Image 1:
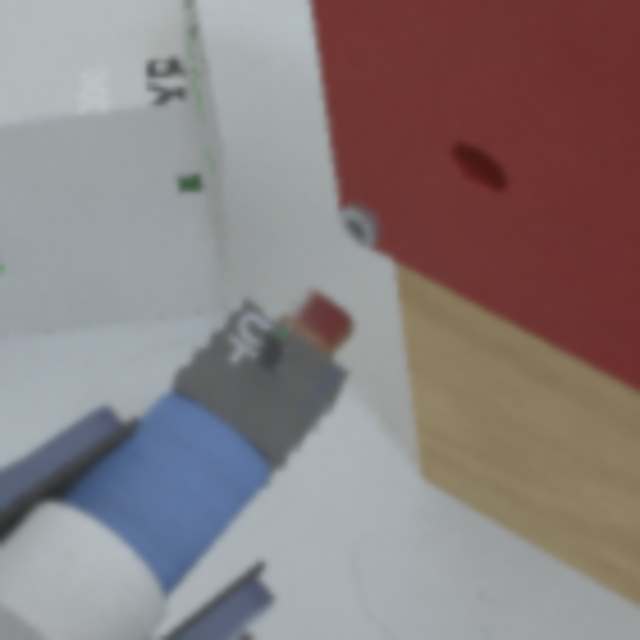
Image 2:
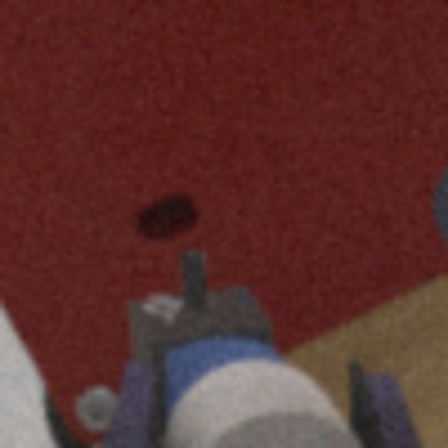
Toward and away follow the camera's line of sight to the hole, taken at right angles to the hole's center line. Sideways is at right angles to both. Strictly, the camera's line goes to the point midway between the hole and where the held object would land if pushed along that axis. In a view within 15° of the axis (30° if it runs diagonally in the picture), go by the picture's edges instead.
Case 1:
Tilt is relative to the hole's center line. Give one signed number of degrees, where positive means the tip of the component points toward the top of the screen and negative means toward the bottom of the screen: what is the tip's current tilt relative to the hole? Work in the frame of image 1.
7

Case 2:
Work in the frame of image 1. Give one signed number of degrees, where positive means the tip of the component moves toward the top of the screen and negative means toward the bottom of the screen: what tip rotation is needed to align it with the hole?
-7

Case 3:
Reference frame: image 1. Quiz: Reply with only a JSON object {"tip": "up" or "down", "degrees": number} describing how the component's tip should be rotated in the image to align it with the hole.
{"tip": "down", "degrees": 7}

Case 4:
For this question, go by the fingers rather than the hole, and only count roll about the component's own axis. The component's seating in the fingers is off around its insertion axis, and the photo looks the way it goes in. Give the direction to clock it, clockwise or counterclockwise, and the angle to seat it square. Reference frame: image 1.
clockwise, 7°

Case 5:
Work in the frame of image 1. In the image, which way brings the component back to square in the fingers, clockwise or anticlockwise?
clockwise

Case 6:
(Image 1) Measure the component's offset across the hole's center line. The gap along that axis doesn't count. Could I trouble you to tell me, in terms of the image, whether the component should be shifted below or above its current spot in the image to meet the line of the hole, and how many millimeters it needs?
Above, 1.7 mm

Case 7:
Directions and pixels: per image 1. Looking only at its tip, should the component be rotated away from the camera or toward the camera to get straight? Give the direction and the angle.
Toward the camera, 6°

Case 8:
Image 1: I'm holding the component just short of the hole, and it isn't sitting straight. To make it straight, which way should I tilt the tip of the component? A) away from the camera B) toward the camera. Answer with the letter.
B

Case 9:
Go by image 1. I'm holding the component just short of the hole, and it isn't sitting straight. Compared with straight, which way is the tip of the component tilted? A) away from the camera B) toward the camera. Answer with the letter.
A

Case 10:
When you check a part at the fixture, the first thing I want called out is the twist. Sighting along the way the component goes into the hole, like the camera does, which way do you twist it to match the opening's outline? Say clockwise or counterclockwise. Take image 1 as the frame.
counterclockwise

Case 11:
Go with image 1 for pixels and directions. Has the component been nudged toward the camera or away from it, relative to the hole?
Away from it
